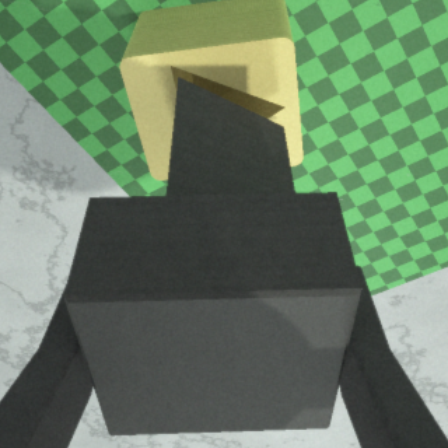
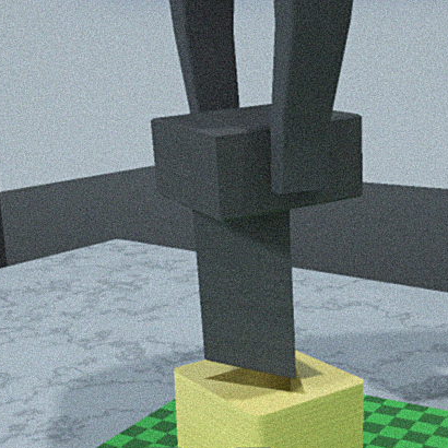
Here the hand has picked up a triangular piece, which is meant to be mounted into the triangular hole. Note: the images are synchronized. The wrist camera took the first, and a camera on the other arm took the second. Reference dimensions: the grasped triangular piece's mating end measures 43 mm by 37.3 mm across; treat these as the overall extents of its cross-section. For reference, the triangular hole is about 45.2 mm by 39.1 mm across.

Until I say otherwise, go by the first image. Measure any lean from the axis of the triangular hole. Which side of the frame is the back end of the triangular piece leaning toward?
Right
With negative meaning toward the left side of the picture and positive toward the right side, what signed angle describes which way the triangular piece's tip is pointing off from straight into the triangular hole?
-2.1°
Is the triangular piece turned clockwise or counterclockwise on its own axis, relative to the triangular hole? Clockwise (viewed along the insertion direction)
Clockwise
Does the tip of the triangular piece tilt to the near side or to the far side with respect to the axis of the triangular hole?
Near side
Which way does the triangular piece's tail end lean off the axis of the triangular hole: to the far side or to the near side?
Far side
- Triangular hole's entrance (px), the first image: (216, 115)
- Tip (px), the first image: (216, 126)
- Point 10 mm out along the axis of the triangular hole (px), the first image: (215, 129)
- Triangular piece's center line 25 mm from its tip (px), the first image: (216, 170)
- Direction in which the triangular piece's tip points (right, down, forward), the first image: [-0.03, -0.64, 0.77]
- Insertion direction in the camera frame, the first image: [0.00, -0.59, 0.80]
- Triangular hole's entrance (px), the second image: (266, 374)
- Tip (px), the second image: (265, 358)
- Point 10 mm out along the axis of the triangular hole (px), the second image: (265, 352)
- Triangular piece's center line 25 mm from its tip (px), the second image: (261, 301)
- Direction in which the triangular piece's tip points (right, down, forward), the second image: [0.06, 0.94, 0.33]
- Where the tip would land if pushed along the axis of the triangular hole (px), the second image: (265, 375)
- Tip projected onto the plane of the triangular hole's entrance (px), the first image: (217, 116)
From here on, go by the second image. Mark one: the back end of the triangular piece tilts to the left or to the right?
left
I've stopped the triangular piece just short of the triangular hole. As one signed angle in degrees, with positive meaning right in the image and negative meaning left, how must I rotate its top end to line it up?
1.8°
